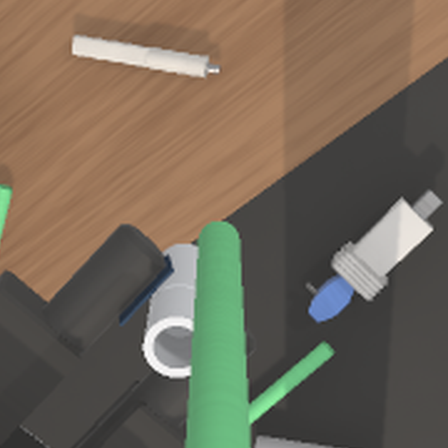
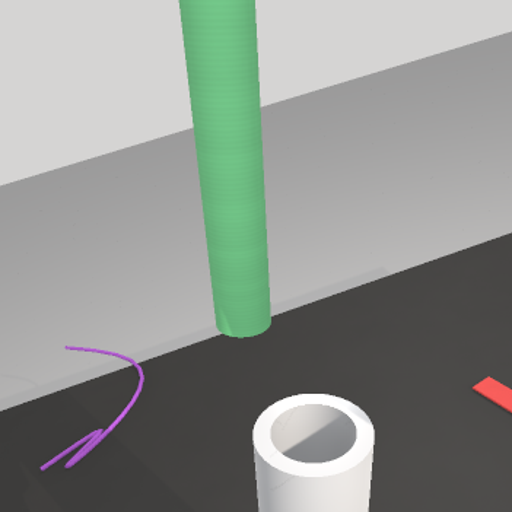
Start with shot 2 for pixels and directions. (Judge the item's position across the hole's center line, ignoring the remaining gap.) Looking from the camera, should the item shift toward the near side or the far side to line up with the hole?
Near side
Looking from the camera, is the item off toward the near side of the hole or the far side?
Far side
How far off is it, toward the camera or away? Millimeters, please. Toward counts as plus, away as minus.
-23.1 mm
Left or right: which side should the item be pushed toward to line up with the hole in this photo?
right
